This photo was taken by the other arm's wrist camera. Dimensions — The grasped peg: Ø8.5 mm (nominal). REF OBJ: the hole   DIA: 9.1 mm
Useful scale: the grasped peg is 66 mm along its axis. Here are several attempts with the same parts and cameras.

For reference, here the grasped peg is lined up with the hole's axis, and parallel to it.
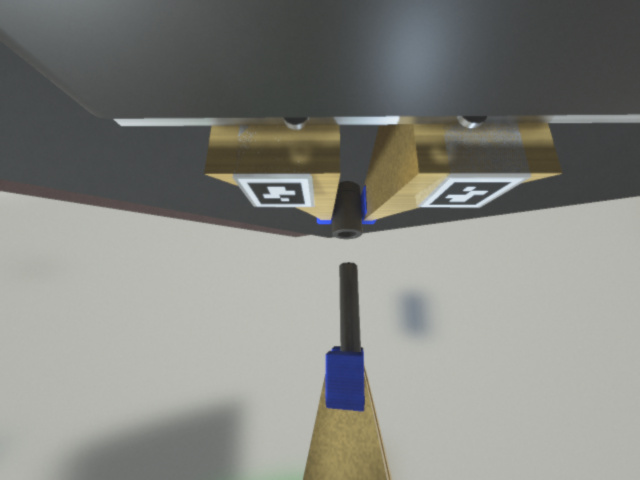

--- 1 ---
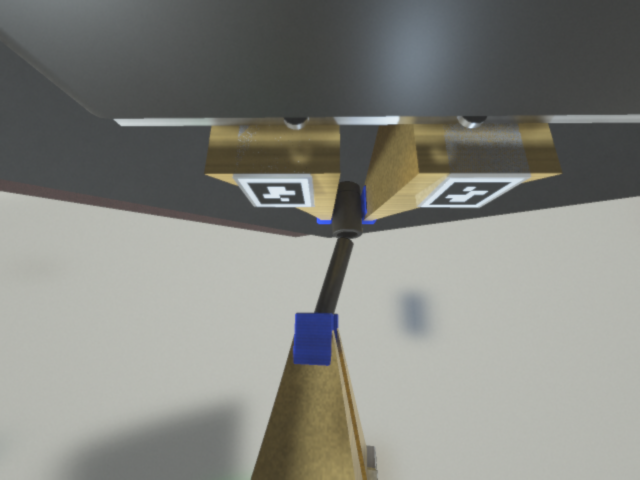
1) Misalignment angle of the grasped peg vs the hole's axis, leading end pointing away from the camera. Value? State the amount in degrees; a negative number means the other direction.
8
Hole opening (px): (347, 234)
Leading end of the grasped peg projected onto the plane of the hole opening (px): (345, 236)
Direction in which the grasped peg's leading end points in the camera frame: [0.31, -0.86, 0.40]
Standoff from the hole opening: 2.3 mm

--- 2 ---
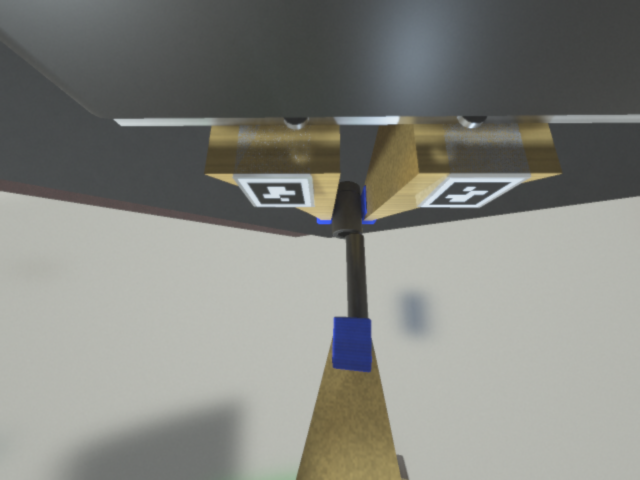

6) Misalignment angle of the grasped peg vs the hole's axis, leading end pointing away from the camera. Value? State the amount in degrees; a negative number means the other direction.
0
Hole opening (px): (347, 234)
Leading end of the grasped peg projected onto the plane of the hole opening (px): (354, 231)
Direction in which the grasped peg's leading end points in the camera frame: [0.02, -0.95, 0.33]
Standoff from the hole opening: 1.5 mm

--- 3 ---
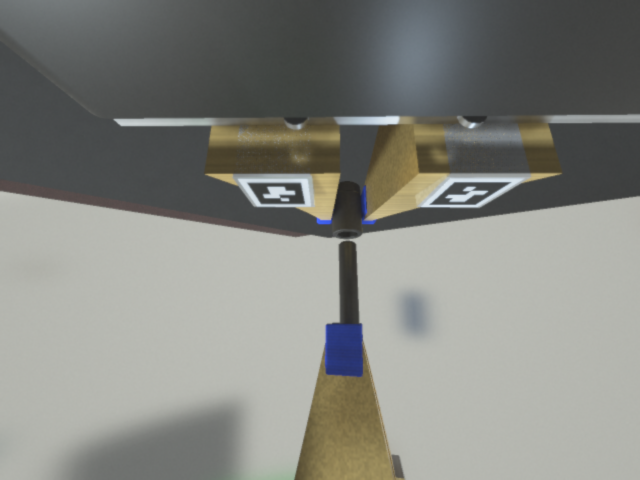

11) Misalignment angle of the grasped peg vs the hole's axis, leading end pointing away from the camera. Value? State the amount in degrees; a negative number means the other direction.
0
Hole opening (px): (347, 234)
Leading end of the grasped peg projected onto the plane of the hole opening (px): (347, 234)
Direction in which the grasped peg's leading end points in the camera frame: [0.02, -0.95, 0.33]
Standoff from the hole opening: 4.0 mm

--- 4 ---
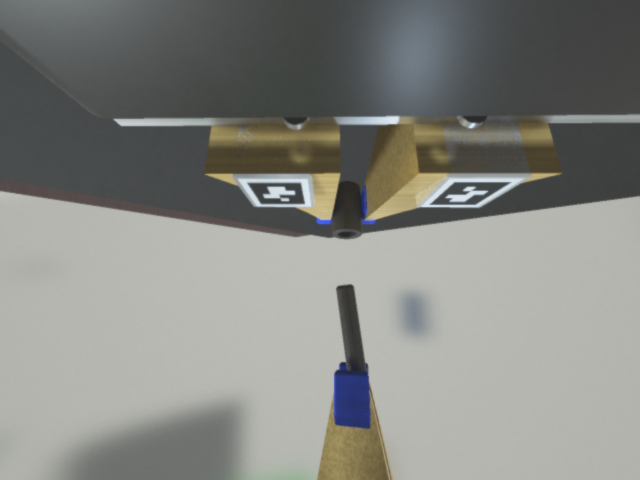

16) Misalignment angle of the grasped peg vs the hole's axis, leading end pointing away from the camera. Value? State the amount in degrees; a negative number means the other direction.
-11
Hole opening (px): (347, 234)
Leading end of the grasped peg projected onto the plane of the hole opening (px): (343, 237)
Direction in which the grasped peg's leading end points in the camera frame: [-0.13, -0.98, 0.16]
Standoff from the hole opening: 23.6 mm

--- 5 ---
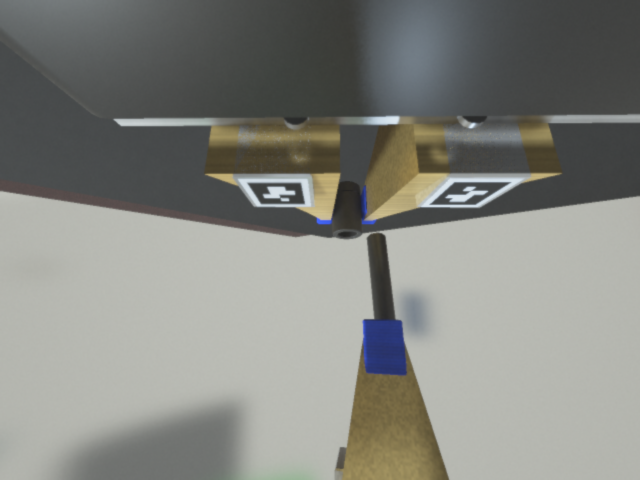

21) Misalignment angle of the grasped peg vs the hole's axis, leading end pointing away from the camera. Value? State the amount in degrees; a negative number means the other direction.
0
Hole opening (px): (347, 234)
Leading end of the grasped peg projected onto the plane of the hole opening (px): (375, 231)
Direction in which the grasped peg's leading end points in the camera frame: [-0.01, -0.94, 0.34]
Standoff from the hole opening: 2.0 mm

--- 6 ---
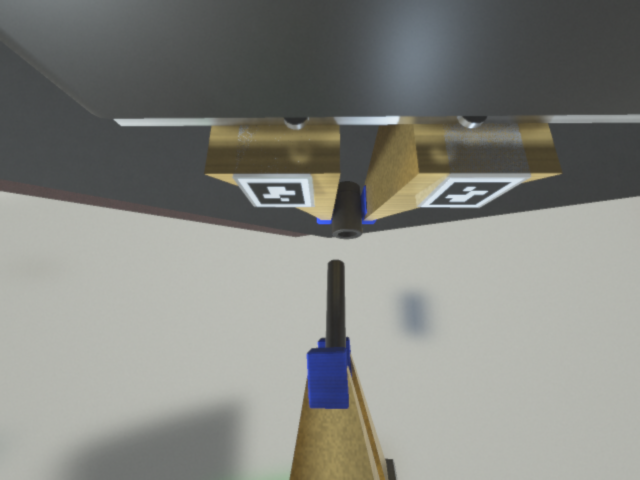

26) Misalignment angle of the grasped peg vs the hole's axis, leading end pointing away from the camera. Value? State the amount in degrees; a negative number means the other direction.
11
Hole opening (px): (347, 234)
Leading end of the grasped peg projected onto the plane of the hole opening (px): (335, 239)
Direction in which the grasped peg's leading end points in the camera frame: [0.04, -0.87, 0.50]
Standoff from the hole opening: 12.1 mm

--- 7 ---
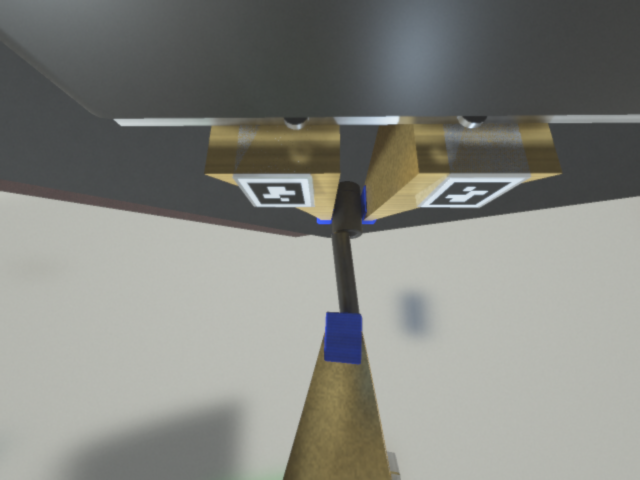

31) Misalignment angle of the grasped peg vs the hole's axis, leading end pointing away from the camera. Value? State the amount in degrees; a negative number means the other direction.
-7
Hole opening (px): (347, 234)
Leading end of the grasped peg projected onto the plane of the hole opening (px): (339, 231)
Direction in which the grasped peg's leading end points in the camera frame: [-0.10, -0.97, 0.22]
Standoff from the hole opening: 0.7 mm
